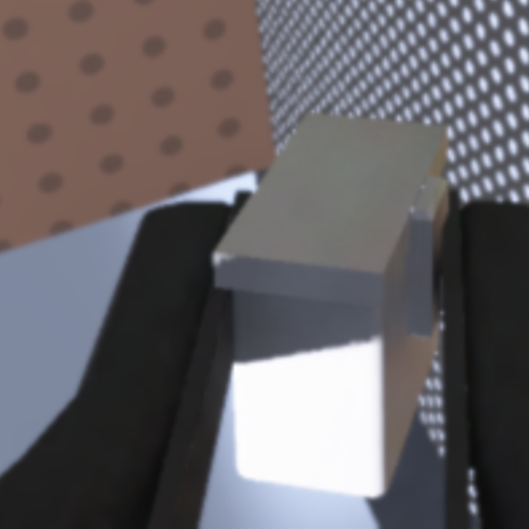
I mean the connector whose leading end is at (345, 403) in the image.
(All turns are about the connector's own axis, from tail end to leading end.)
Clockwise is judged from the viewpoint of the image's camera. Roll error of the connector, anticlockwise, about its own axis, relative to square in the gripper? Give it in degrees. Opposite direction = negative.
-12.1

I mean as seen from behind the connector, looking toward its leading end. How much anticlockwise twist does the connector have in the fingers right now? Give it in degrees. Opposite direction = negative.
-12.1

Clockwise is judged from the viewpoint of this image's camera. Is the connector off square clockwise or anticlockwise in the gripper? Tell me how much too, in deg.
12.1° clockwise
